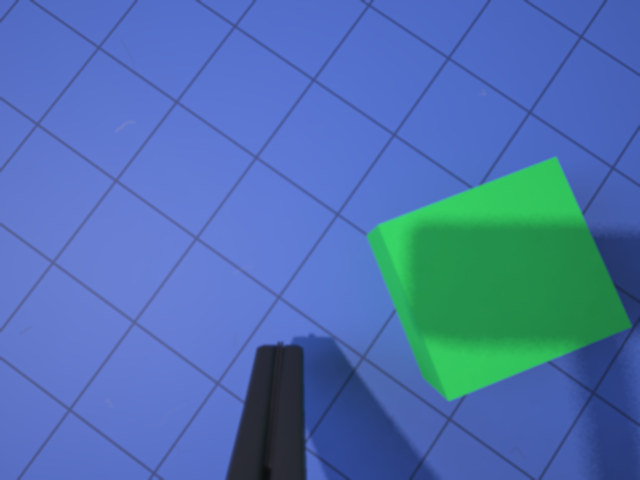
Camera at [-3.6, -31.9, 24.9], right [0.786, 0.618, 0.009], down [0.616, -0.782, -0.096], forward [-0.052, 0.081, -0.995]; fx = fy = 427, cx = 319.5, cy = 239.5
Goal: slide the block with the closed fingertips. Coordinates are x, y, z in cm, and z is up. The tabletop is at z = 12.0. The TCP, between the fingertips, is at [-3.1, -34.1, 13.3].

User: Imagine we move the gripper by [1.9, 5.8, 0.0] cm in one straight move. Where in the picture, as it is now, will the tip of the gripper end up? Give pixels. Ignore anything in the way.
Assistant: [467, 232]

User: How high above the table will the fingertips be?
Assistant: 1.3 cm

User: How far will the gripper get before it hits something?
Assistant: About 3.0 cm
